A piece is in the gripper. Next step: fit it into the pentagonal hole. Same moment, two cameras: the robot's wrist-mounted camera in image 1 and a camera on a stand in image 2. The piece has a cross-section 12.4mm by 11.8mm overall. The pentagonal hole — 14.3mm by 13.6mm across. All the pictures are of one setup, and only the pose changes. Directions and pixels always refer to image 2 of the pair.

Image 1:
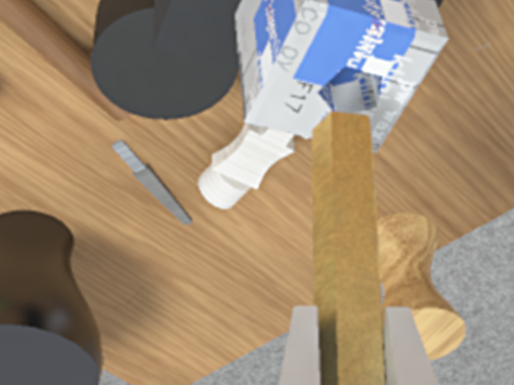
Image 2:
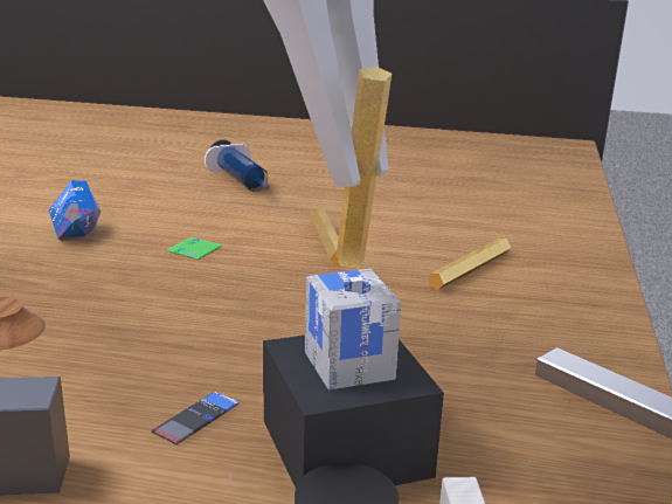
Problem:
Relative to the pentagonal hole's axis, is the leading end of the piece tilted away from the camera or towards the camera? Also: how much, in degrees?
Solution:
Away, 13°
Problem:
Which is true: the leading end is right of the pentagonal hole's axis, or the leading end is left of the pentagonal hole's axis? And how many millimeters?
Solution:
Left, 4.2 mm
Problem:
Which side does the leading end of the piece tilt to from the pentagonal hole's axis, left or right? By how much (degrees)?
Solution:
Left, 4°
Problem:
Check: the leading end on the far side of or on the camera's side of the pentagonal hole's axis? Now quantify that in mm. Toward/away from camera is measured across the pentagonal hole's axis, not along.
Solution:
Camera's side, 0.8 mm
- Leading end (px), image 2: [349, 260]
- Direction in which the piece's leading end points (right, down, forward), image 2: [-0.09, 0.79, 0.61]

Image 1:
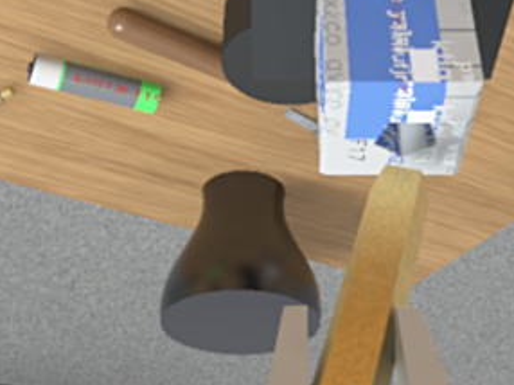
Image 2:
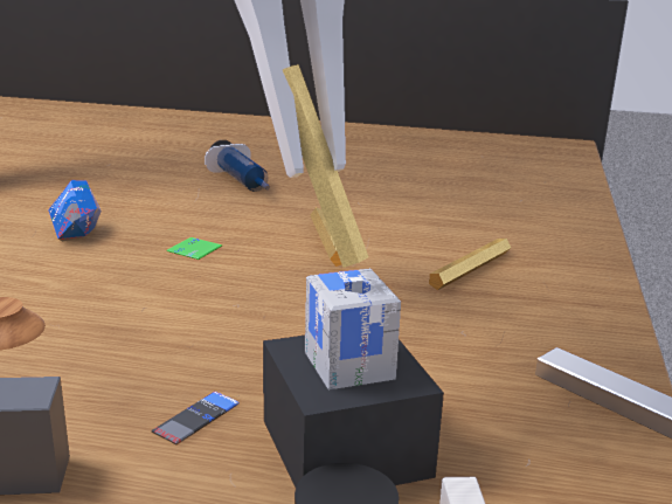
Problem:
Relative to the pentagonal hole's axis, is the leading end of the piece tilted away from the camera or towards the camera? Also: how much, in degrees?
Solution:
Towards, 16°
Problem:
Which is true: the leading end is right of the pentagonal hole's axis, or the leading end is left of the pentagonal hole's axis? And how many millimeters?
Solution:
Left, 2.1 mm
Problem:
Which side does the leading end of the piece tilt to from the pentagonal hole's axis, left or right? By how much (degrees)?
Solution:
Right, 23°
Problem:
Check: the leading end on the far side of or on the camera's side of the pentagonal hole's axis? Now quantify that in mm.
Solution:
Camera's side, 1.0 mm
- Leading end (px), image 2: [354, 262]
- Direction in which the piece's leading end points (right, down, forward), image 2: [0.35, 0.93, 0.13]

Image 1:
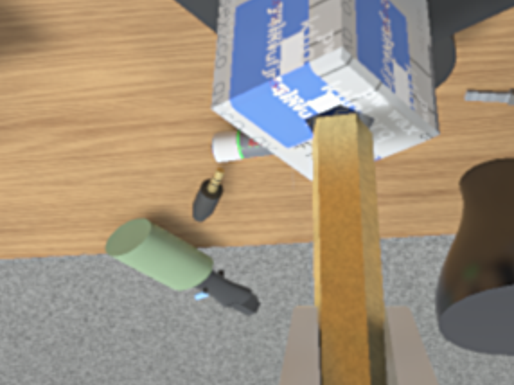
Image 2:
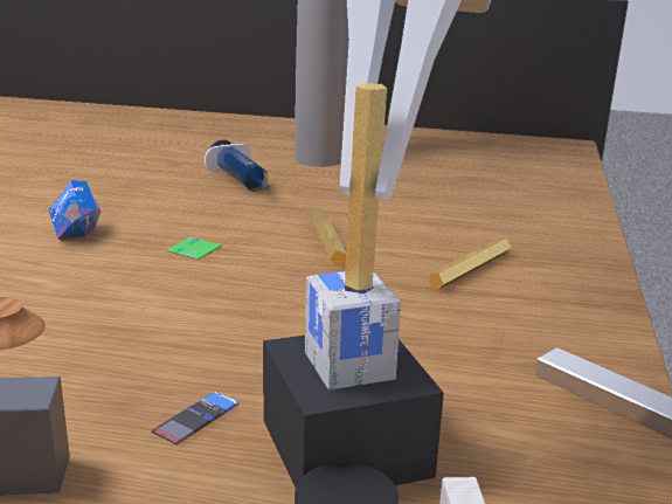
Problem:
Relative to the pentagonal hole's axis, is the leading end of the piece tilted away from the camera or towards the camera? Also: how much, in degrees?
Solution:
Towards, 1°
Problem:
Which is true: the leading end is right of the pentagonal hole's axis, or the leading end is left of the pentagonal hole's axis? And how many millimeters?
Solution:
Right, 0.2 mm
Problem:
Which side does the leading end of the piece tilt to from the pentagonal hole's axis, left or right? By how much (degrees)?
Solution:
Left, 1°
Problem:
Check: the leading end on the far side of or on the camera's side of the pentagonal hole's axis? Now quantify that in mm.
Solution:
0.0 mm
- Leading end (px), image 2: [358, 284]
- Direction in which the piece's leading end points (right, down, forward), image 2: [-0.04, 0.91, 0.41]
